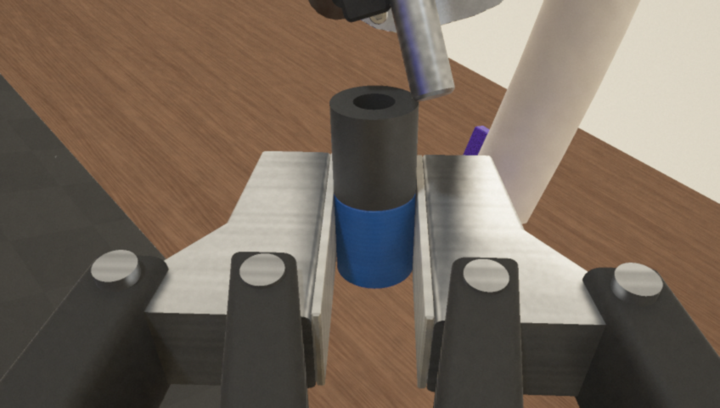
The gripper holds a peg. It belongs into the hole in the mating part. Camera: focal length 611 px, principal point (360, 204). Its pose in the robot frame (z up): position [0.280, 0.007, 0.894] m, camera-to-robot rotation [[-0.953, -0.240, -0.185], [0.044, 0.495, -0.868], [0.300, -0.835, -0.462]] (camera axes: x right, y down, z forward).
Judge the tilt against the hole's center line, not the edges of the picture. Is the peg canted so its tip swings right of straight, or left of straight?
Right
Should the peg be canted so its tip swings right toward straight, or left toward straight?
Left
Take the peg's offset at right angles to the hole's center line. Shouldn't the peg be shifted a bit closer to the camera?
No
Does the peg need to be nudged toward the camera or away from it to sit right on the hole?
Away from it
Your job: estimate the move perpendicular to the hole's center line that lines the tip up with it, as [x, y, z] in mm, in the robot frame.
[5.8, -5.9, -1.7]
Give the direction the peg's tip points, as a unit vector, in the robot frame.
[-0.47, 0.44, -0.77]
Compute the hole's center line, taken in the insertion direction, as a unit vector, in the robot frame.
[-0.32, -0.03, -0.95]
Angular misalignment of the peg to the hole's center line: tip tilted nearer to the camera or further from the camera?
nearer
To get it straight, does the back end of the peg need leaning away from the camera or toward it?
Toward the camera
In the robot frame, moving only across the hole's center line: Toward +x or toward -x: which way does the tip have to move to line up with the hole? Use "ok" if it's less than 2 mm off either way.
+x
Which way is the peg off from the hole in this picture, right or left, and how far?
Right, 6.7 mm
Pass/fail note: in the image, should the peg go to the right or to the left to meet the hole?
To the left
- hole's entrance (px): (374, 101)
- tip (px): (434, 97)
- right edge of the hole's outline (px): (395, 101)
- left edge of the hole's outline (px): (352, 101)
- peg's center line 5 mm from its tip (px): (423, 50)
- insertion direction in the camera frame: [0.02, 0.85, 0.53]
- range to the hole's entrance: 7.3 cm
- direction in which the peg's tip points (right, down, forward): [0.23, 0.97, 0.06]
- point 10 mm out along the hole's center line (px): (373, 14)
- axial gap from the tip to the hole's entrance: 2.7 mm
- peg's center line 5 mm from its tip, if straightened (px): (436, 50)
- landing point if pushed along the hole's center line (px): (433, 120)
